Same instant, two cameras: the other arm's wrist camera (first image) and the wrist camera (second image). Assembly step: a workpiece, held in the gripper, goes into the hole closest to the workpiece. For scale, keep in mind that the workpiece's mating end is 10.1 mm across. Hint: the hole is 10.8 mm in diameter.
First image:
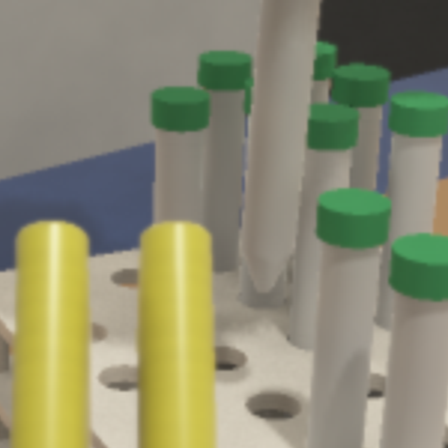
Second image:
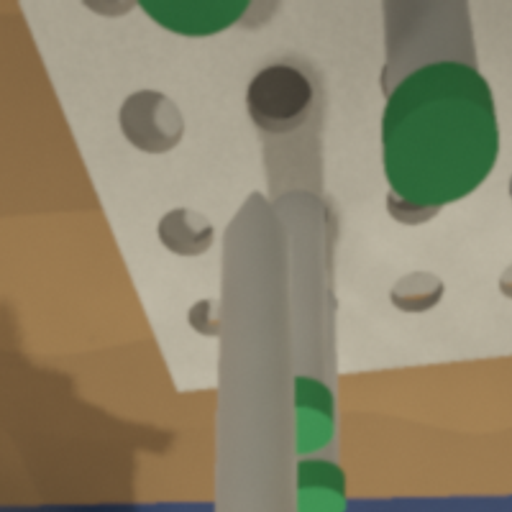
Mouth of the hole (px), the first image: [273, 406]
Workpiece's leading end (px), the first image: [263, 290]
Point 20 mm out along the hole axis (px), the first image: [279, 312]
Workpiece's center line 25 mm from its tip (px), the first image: [275, 163]
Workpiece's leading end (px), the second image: [256, 198]
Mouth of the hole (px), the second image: [279, 100]
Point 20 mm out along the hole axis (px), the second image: [277, 183]
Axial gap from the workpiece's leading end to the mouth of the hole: 25 mm
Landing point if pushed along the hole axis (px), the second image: [260, 95]
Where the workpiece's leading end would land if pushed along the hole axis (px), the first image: [256, 406]
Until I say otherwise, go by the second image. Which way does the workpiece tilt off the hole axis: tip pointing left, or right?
Left
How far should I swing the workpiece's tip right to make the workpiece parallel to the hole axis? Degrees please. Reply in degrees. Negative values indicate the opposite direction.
1.6
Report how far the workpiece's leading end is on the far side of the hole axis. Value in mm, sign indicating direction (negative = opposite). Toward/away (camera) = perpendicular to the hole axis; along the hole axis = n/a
-1
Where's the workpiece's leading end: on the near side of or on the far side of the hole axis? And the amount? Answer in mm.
1 mm to the near side
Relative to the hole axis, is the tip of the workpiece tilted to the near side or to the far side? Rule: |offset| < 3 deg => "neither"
neither
